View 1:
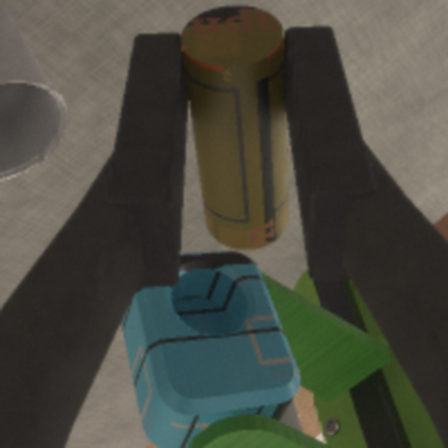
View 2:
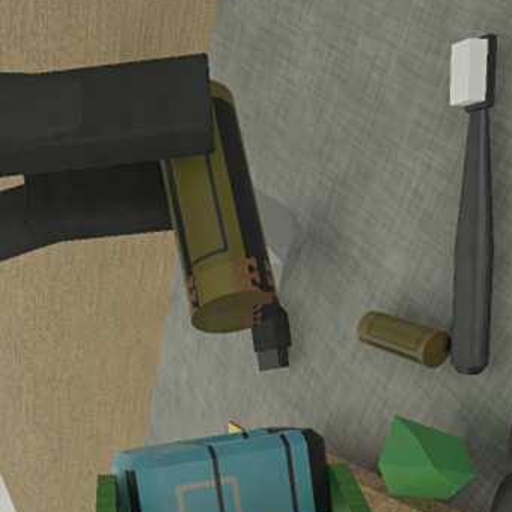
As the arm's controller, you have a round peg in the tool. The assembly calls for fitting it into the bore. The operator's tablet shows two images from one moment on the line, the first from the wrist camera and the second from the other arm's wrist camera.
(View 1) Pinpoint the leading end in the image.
(247, 215)
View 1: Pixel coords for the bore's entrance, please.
(211, 297)
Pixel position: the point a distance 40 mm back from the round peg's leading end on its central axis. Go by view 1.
(234, 61)
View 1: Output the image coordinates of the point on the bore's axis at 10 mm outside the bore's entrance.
(223, 267)
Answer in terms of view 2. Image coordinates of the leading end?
(235, 313)
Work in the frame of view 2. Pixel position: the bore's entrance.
(237, 436)
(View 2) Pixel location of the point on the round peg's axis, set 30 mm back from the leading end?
(206, 177)
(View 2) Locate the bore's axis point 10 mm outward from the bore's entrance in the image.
(230, 385)
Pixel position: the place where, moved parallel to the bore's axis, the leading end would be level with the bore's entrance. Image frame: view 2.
(251, 434)
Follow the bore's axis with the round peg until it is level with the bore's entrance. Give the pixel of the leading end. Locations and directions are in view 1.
(217, 287)
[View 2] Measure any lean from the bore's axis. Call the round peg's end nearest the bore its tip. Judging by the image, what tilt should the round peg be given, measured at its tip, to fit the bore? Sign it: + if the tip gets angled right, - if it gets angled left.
-4°
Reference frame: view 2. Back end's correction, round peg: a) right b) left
a
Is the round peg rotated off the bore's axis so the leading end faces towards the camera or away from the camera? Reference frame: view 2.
Towards
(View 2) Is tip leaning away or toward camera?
toward
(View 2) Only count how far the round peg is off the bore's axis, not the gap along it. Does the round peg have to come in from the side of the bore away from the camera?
No
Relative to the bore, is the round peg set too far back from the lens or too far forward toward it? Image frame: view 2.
Too far forward toward the lens, 1 mm.
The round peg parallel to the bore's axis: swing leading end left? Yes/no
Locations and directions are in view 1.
Yes
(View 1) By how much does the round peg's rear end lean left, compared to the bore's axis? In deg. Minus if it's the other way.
18
